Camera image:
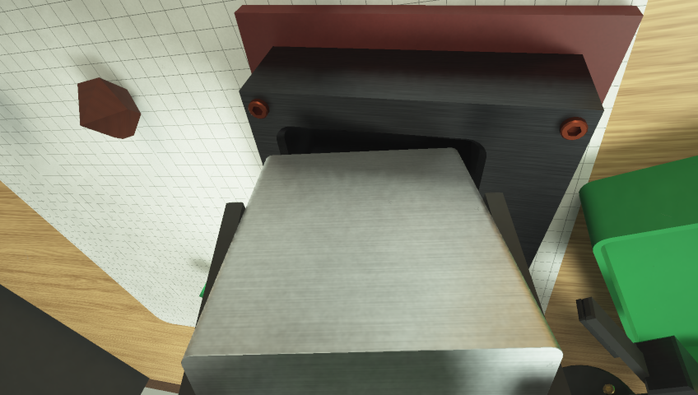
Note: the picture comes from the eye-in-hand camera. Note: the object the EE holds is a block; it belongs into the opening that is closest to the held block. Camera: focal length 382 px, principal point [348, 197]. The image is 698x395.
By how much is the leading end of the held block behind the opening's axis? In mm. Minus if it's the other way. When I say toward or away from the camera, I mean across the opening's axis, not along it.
-1
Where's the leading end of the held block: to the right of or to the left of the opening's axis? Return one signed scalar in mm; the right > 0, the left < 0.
-3
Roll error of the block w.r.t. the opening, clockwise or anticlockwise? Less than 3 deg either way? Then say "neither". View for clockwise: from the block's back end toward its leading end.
neither
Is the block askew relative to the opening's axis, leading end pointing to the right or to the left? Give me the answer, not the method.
Left
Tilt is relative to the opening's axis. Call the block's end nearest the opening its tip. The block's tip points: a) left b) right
a
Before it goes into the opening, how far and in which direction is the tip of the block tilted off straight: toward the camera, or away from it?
17° away from the camera
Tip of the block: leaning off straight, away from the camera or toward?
Away
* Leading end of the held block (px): [362, 182]
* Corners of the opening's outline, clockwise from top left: [279, 130], [482, 145], [468, 205], [294, 186]
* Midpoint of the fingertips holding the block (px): [363, 221]
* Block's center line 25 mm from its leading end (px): [363, 230]
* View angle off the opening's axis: 44 deg
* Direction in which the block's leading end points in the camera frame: [0.01, -0.54, 0.84]
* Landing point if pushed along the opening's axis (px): [367, 163]
